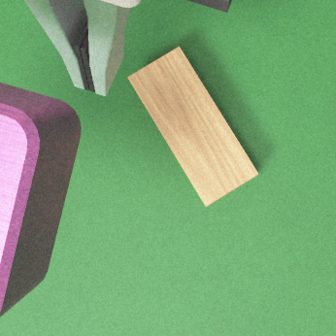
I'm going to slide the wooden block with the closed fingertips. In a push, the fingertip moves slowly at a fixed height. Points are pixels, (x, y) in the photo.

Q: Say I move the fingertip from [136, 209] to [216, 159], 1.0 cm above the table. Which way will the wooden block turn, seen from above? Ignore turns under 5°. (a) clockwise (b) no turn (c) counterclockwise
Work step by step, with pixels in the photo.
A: In the photo, it goes mostly right.
The center of mass is at [193, 127].
The push's line passes below the center of mass.
Pushing right, below the center of mass, turns it counterclockwise.
Answer: c
